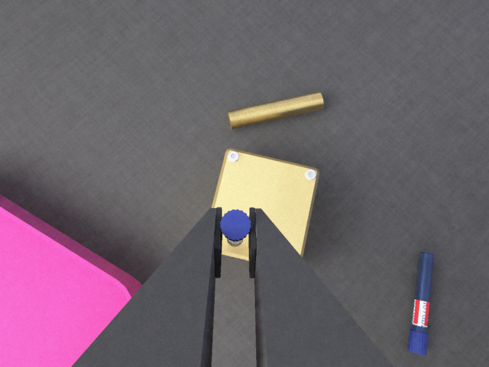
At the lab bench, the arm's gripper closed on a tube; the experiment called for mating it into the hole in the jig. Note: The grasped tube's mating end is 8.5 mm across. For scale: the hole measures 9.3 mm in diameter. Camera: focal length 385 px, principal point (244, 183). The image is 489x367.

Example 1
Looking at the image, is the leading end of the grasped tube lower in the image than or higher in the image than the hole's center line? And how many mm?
higher, 0.1 mm
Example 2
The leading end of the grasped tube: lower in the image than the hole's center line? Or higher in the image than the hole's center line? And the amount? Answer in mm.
higher, 0.1 mm
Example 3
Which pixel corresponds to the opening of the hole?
(234, 238)
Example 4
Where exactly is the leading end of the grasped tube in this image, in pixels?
(235, 235)
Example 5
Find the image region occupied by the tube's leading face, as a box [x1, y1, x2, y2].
[227, 227, 243, 242]
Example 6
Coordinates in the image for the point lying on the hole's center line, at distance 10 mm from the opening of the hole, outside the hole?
(234, 237)
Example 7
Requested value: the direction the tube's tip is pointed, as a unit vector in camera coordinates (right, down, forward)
[-0.02, 0.19, 0.98]
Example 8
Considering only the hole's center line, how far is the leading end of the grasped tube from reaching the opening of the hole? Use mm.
Hard to tell when looking along the axis: about 18 to 41 mm. A look from the side would settle it.
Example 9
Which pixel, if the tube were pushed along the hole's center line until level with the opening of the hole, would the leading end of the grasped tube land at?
(235, 238)
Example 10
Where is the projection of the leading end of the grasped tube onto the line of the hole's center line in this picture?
(234, 235)
